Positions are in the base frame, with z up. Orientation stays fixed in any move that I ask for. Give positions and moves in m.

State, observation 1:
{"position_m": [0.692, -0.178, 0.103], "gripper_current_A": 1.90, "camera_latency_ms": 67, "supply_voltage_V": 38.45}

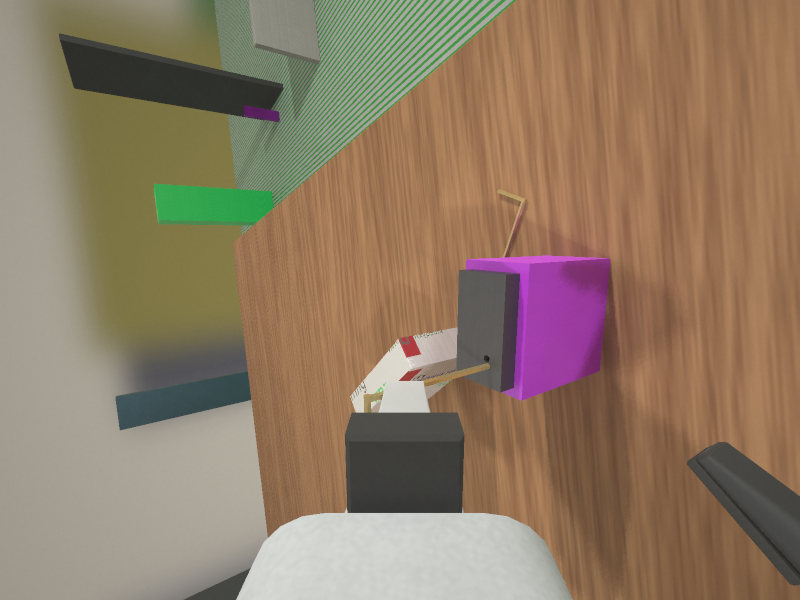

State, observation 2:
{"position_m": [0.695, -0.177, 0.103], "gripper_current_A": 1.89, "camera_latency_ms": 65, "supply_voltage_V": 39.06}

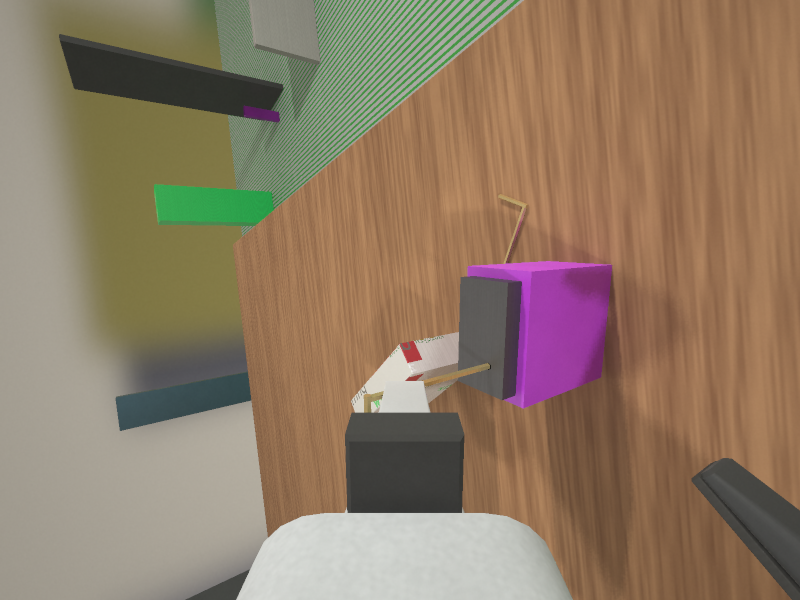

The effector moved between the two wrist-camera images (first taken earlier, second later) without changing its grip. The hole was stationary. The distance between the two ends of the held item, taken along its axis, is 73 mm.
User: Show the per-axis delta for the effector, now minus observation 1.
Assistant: [0.003, 0.001, 0.000]

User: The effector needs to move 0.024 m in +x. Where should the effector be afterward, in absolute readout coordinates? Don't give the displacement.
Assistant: [0.719, -0.177, 0.103]

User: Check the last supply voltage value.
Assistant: 39.06 V
